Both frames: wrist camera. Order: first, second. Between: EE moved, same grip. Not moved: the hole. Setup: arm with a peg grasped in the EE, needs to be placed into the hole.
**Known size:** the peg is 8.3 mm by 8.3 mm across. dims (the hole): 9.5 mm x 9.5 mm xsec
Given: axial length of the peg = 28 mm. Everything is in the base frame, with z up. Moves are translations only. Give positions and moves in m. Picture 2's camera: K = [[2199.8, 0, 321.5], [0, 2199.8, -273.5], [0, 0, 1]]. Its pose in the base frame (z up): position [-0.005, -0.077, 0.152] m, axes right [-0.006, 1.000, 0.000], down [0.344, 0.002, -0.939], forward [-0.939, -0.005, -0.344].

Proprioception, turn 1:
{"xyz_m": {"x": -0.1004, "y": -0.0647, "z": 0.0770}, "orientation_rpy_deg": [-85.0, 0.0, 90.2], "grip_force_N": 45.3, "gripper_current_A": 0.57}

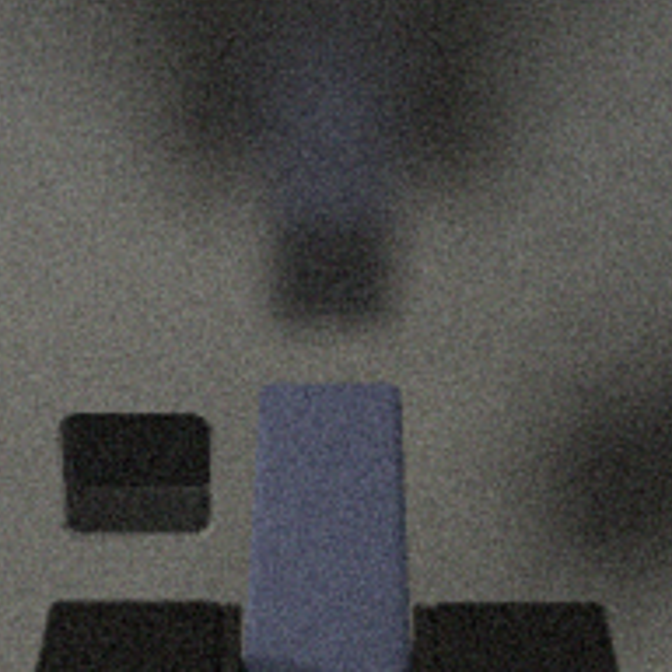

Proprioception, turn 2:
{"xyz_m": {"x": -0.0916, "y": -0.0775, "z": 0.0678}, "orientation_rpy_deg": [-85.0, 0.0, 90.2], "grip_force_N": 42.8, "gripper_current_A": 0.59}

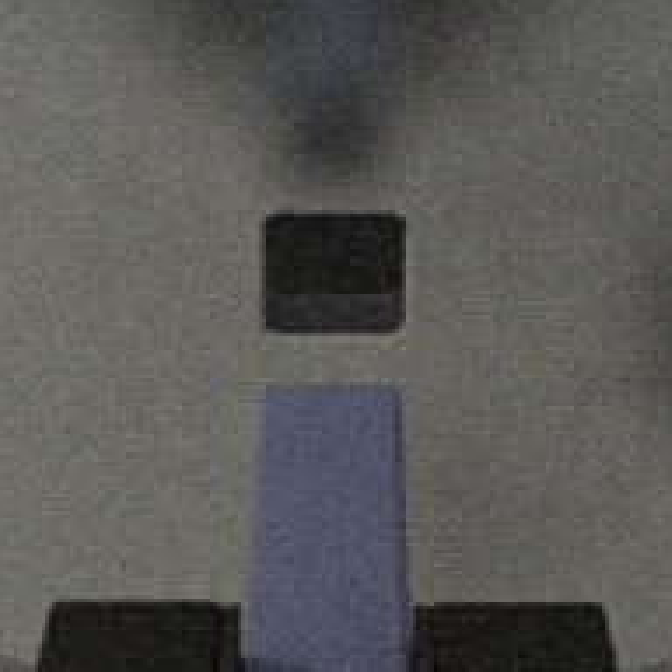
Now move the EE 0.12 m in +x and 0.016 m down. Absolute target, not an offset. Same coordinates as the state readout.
{"x": 0.0284, "y": -0.0775, "z": 0.0518}
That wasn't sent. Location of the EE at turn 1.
{"x": -0.1004, "y": -0.0647, "z": 0.0770}
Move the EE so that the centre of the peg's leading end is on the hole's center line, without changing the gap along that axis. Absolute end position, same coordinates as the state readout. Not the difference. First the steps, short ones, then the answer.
Now at {"x": -0.0916, "y": -0.0775, "z": 0.0678}
Move by {"x": 0.0000, "y": 0.0003, "z": -0.0003}
x: -0.0916 + 0.0000 = -0.0916
y: -0.0775 + 0.0003 = -0.0772
z: 0.0678 - 0.0003 = 0.0675
=> {"x": -0.0916, "y": -0.0772, "z": 0.0675}
